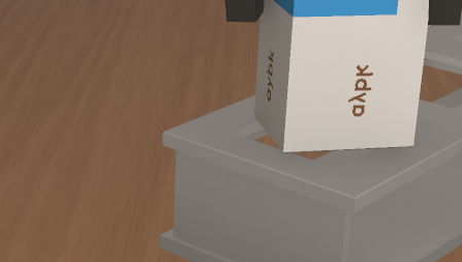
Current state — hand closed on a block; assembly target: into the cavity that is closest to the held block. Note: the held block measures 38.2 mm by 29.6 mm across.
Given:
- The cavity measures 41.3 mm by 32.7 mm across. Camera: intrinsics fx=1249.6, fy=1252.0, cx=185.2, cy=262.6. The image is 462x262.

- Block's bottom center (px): (331, 132)
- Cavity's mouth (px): (327, 129)
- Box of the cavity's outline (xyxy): [240, 98, 412, 164]
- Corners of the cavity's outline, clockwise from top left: (240, 132), (321, 98), (412, 125), (334, 164)
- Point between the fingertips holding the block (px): (344, 15)
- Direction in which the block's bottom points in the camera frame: [-0.03, 0.90, 0.43]
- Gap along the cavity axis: 1.7 mm
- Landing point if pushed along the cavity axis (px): (331, 138)
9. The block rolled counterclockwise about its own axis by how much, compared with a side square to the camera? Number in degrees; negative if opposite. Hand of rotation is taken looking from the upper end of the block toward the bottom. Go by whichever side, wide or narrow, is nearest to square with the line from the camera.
20.6
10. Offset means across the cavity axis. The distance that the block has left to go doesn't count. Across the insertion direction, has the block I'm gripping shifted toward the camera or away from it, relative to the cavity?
It has shifted toward the camera.
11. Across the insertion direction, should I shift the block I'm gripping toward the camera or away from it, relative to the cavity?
I should shift it away from the camera.
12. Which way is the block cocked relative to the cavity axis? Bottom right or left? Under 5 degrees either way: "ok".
ok
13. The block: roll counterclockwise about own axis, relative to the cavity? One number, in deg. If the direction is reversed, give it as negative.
-37.4
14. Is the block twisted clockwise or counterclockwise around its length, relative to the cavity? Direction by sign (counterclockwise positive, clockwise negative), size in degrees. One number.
-37.4
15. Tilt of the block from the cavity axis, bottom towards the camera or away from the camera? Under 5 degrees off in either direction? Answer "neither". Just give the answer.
neither
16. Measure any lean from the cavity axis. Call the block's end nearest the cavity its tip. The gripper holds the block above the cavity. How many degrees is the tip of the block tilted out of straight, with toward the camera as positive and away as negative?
+2.0°
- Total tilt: 2.0 degrees
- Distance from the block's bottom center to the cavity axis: 7.0 mm
